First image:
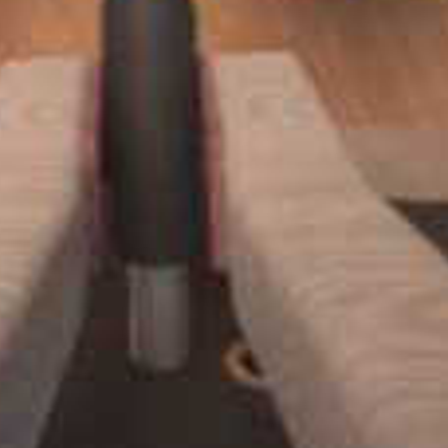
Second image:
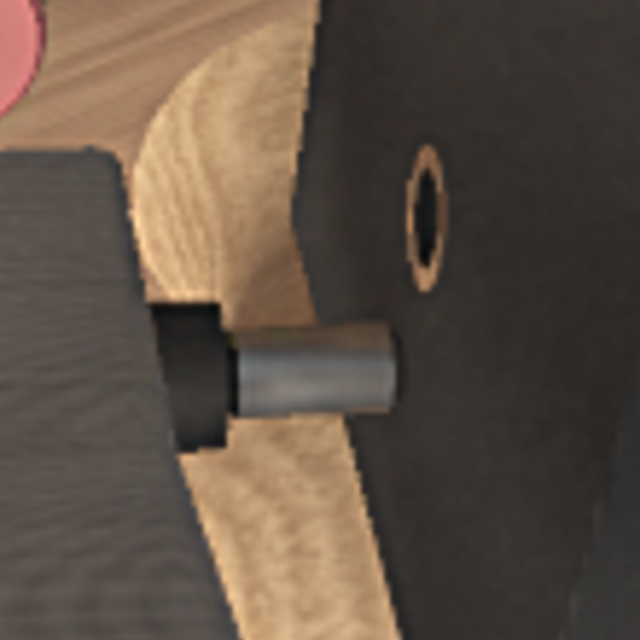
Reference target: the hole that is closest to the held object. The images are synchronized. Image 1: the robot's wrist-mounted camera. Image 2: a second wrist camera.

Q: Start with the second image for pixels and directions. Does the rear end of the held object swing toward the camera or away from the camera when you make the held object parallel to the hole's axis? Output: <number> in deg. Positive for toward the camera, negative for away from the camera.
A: +1

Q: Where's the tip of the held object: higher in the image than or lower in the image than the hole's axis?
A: lower

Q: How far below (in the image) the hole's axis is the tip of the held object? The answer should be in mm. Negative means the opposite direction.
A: +9

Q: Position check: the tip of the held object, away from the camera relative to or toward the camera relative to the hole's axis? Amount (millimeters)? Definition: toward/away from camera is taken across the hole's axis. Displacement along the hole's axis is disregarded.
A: away, 5 mm

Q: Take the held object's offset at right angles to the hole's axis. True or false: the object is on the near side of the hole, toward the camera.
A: False

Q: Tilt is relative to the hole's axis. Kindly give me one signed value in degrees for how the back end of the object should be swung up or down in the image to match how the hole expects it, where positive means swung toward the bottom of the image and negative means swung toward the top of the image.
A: -3°

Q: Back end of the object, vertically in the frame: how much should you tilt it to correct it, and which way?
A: 3°, up
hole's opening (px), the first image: (271, 363)
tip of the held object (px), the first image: (160, 360)
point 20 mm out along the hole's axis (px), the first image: (275, 150)
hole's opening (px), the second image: (426, 218)
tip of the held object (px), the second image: (398, 367)
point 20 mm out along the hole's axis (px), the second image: (84, 211)
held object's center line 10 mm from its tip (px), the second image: (235, 374)
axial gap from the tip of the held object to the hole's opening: 0 mm
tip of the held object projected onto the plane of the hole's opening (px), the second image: (402, 367)
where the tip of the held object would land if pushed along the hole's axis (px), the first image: (160, 363)

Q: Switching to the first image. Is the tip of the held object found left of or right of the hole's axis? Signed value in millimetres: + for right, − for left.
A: -10

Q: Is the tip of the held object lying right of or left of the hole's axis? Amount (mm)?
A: left, 10 mm
